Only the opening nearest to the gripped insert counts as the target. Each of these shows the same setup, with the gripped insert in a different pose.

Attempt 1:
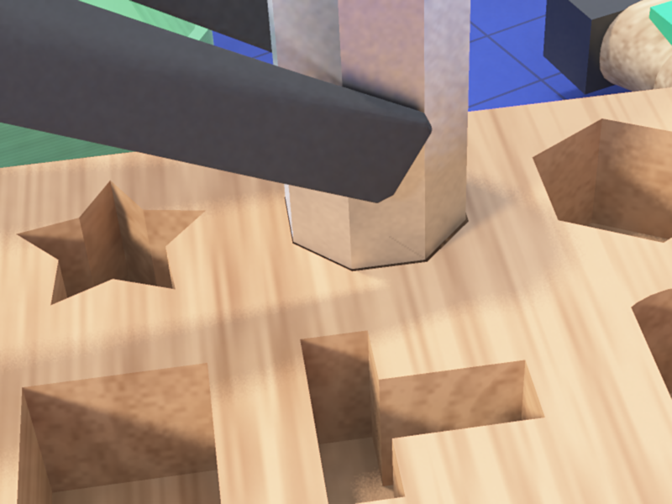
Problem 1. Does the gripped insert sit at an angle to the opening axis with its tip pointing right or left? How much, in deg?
0.0°
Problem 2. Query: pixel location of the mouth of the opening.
(375, 209)
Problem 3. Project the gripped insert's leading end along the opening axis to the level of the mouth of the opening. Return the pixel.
(374, 208)

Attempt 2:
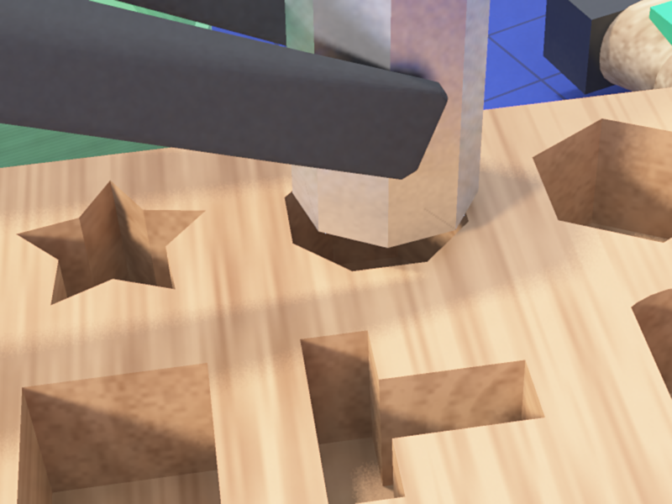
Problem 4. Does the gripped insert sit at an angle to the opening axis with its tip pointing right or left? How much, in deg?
1.9° left
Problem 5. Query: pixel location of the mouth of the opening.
(375, 209)
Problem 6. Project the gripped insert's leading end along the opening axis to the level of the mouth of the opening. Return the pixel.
(385, 204)

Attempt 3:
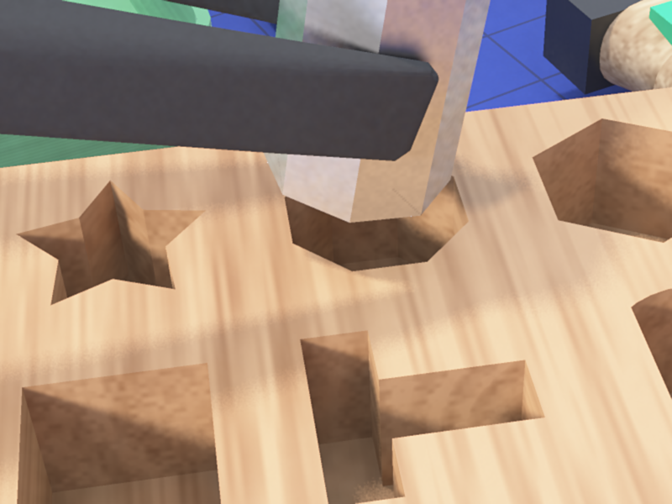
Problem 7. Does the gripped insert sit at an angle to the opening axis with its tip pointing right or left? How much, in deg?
9.9° left
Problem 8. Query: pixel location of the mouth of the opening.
(375, 209)
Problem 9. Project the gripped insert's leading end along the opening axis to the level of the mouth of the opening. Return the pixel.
(358, 209)

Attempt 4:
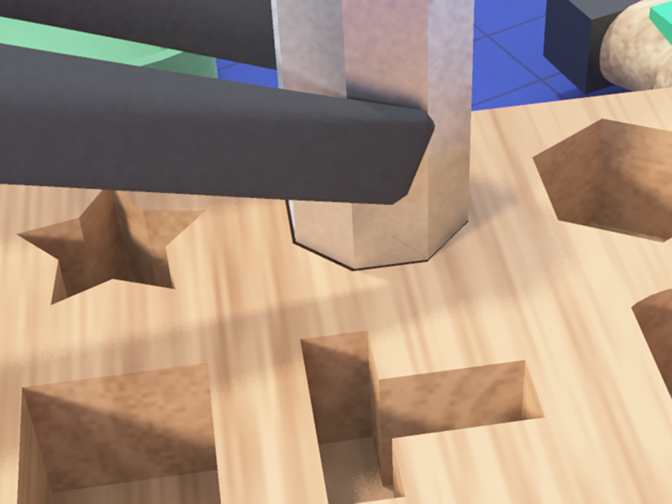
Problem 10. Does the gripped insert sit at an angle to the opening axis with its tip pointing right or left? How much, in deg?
0.1° left
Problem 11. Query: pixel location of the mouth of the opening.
(375, 209)
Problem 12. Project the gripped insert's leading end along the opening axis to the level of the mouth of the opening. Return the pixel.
(376, 208)

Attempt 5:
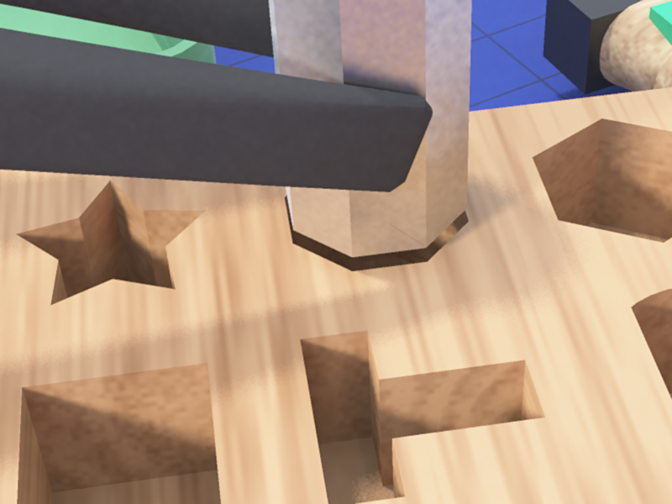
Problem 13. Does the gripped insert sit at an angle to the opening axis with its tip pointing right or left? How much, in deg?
0.0°
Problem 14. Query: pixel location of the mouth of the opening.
(375, 209)
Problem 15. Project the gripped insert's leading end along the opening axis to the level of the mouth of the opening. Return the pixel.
(375, 209)

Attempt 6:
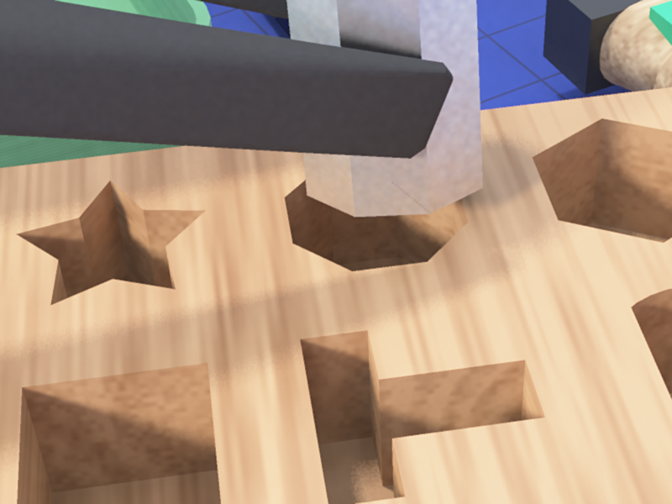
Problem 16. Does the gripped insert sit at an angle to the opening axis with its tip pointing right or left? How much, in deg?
2.3° right
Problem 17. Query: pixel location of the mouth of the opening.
(375, 209)
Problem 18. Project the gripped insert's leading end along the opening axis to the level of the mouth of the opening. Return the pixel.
(396, 198)

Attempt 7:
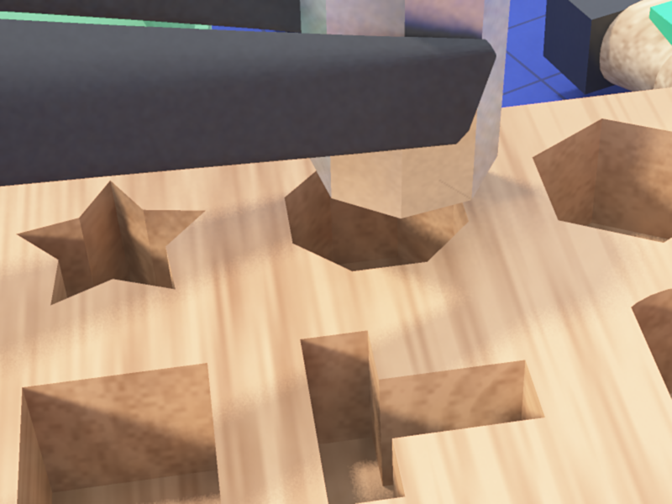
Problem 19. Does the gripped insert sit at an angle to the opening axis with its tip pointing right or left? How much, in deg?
1.5° left
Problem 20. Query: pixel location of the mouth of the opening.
(375, 209)
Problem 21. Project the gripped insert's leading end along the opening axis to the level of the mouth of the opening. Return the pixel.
(402, 205)

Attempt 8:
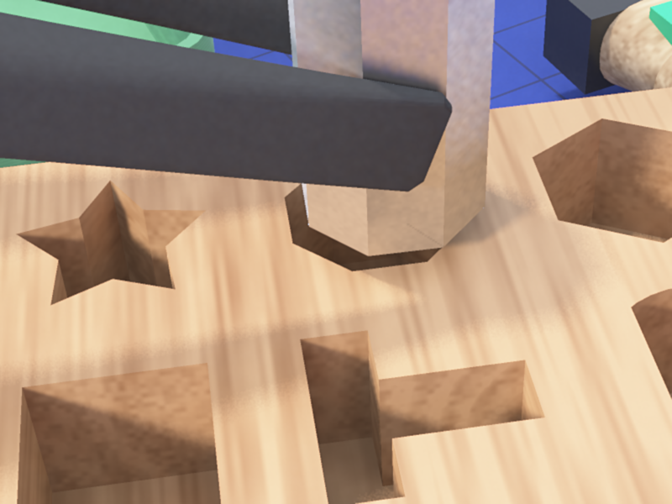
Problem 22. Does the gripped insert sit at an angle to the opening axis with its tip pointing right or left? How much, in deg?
0.4° left
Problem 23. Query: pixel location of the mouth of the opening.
(375, 209)
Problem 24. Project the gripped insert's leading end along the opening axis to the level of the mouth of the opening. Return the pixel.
(392, 215)
